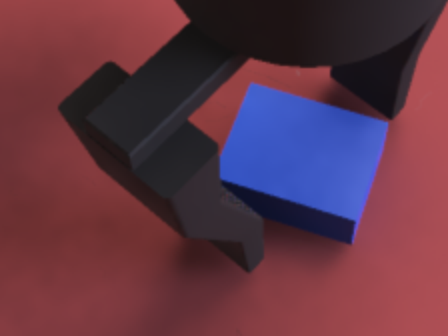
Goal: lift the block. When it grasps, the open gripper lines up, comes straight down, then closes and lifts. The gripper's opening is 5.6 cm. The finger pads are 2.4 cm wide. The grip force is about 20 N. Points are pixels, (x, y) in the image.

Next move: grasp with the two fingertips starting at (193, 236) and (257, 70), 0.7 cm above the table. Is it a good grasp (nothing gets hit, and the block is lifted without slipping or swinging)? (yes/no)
yes
